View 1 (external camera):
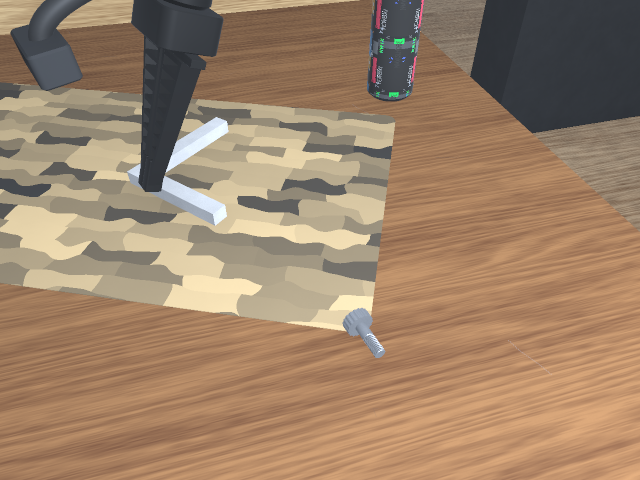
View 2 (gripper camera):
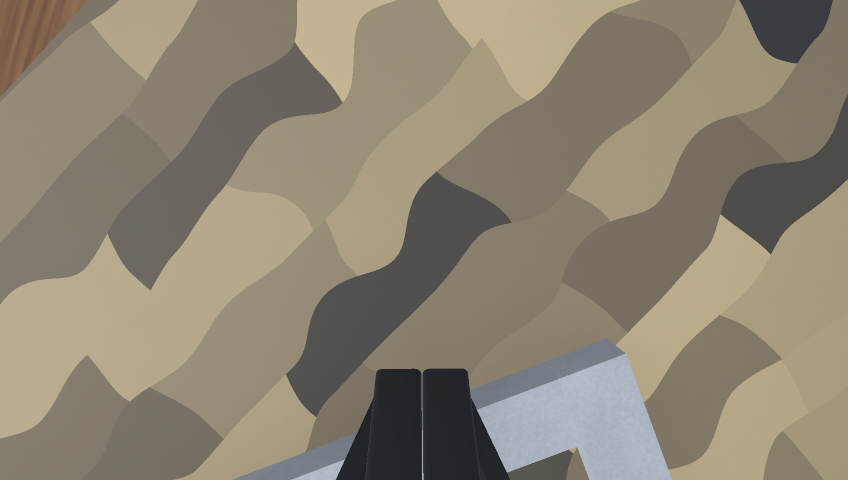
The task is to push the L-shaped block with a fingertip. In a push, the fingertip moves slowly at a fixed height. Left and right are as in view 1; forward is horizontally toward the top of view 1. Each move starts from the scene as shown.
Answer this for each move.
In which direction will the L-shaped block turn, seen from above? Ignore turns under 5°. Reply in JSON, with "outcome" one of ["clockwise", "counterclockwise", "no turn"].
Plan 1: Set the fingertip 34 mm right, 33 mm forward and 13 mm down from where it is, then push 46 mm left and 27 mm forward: {"outcome": "no turn"}
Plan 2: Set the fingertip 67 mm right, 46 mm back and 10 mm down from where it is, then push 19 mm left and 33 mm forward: {"outcome": "no turn"}
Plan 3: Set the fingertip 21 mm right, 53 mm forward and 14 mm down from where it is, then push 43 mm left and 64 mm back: {"outcome": "no turn"}
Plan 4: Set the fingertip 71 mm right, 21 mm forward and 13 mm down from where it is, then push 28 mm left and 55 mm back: {"outcome": "clockwise"}
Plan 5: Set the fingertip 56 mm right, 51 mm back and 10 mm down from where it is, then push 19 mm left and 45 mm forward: {"outcome": "counterclockwise"}
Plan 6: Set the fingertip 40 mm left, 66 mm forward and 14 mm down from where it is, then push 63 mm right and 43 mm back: {"outcome": "counterclockwise"}
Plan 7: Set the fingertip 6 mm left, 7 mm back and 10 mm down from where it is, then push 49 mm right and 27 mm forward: {"outcome": "counterclockwise"}
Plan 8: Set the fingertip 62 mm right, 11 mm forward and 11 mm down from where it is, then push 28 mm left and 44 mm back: {"outcome": "clockwise"}
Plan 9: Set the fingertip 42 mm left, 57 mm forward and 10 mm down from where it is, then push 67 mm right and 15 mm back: {"outcome": "no turn"}
